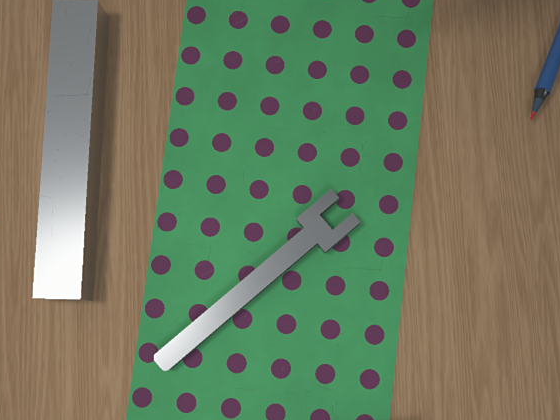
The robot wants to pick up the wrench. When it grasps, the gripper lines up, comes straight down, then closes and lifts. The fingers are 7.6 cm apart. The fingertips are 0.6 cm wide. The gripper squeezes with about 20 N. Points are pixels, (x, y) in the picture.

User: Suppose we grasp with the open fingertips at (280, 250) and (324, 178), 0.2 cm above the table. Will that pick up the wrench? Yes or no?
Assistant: No
